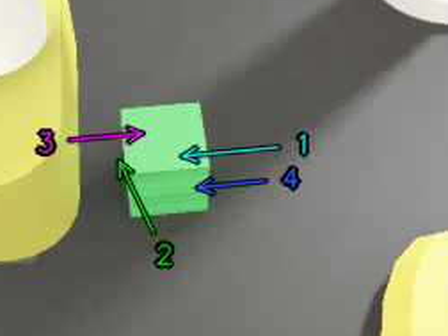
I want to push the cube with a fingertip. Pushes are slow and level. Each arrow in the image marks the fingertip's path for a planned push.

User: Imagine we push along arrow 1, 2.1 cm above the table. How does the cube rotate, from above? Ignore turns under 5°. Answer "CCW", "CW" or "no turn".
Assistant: no turn
